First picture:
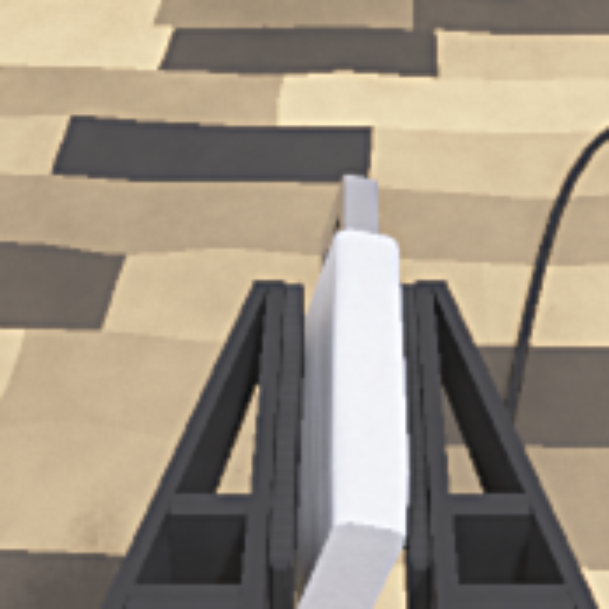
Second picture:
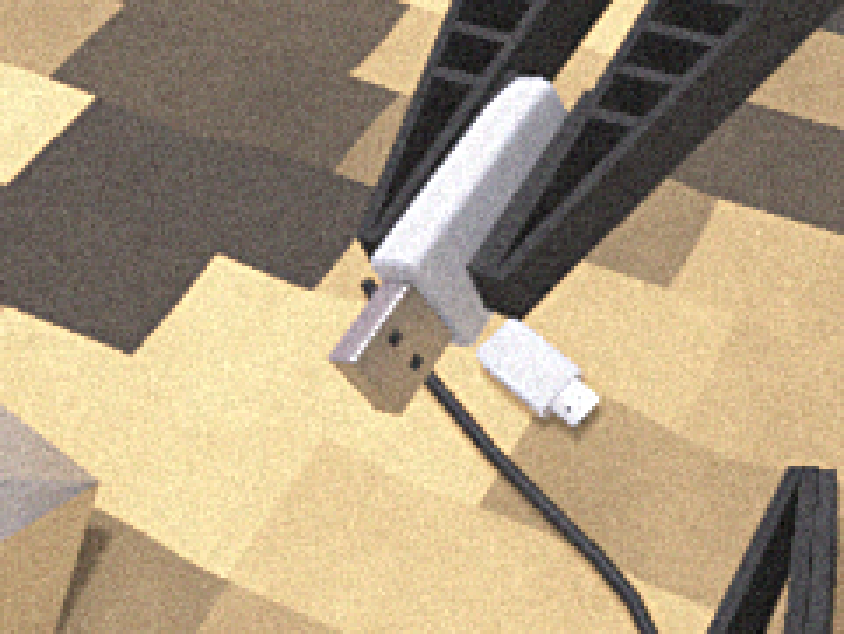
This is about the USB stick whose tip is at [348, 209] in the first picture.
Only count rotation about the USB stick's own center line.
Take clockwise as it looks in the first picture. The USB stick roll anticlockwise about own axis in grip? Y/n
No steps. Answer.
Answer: No

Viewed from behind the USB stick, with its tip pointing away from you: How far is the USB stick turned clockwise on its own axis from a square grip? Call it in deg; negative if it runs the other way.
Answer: 16
